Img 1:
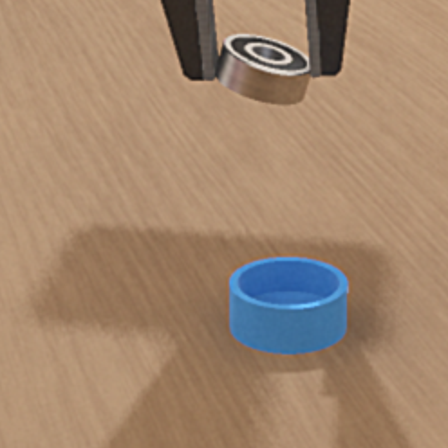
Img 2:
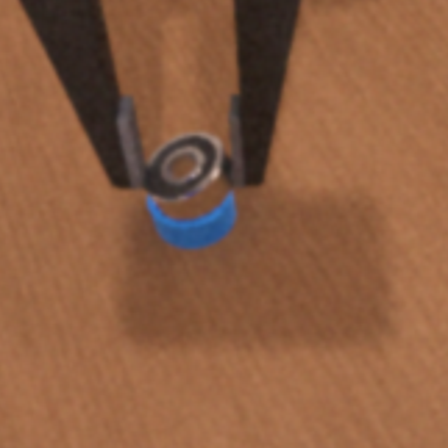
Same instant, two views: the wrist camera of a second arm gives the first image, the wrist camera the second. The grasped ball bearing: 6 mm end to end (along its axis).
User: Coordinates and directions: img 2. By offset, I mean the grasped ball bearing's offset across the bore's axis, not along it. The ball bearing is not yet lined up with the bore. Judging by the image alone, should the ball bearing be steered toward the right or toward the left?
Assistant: Toward the left

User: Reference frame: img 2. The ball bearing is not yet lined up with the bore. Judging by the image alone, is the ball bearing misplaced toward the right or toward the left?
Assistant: Toward the right

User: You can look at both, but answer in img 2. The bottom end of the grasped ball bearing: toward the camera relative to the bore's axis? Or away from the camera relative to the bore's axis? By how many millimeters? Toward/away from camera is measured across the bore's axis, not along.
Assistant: toward, 23.2 mm

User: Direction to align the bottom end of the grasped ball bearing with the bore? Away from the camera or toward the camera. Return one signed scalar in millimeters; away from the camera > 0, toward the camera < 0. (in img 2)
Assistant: 23.2

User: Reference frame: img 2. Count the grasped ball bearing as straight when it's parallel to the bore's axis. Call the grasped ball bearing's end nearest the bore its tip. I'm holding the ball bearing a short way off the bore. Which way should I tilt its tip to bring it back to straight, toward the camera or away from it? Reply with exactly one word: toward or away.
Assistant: away

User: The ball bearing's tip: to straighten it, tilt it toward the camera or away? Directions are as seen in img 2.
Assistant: Away, by 5.0°.

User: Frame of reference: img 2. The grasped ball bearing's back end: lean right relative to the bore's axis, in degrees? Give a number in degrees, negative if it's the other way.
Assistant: -15.1

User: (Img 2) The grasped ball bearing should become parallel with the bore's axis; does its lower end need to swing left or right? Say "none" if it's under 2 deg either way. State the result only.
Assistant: left

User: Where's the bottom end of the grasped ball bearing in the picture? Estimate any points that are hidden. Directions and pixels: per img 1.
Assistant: (259,84)

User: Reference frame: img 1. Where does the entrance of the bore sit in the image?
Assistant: (288,282)

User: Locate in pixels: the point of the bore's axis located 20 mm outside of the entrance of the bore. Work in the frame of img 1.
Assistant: (289,175)

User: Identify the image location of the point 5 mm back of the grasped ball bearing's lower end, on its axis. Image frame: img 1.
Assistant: (267,58)

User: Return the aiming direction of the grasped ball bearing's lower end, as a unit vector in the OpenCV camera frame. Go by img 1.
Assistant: [-0.27, 0.87, 0.42]

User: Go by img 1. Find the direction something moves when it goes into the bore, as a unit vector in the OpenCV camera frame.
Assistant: [0.00, 0.92, 0.39]

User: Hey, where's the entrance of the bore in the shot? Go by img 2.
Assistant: (189,193)

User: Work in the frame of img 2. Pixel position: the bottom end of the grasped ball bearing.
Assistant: (196,185)

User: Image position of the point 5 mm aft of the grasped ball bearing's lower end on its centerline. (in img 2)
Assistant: (184,168)

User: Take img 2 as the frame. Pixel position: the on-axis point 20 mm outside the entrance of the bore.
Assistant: (173,135)

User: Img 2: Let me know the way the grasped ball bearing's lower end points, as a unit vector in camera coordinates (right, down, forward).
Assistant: [0.33, 0.51, 0.79]

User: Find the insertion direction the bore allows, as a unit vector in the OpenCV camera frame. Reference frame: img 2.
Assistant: [0.06, 0.53, 0.84]

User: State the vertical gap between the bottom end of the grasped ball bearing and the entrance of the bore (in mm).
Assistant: 28.6 mm

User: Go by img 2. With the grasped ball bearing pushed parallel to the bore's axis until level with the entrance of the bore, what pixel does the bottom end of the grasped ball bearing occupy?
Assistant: (217,267)

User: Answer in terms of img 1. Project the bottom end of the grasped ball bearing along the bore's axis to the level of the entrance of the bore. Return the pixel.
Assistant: (259,229)

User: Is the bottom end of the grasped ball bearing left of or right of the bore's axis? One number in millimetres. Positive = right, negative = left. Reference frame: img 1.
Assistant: -5.2
